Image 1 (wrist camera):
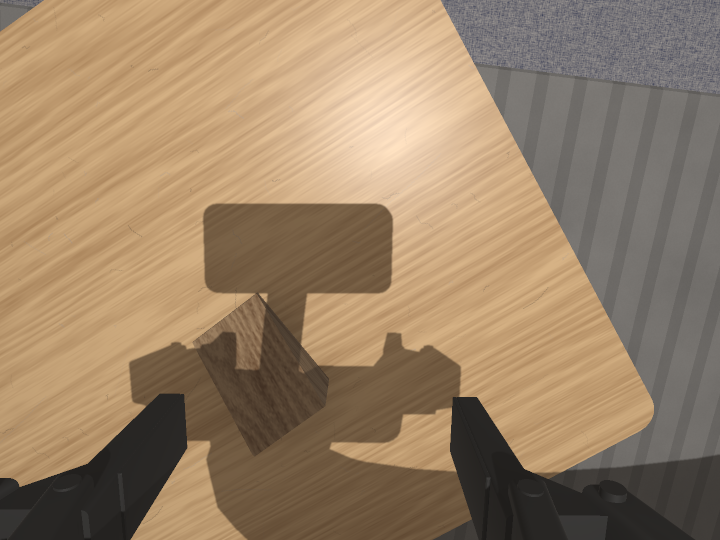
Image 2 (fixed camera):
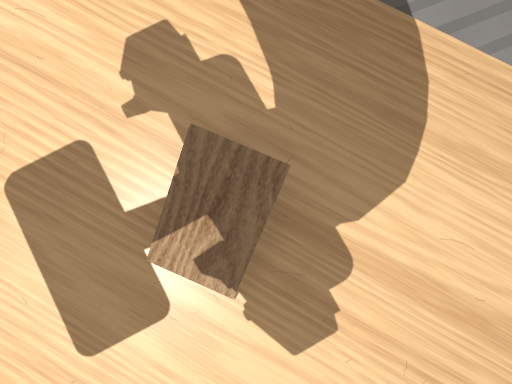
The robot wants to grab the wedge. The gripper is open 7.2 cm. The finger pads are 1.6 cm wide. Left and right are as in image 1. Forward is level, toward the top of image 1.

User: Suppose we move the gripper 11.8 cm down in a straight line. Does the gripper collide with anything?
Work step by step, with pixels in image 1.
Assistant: Path of the gripper's tip: (318, 422) to (337, 306)
Height above the table: 16.0 cm to 4.2 cm
Nothing is in the way.
Answer: No
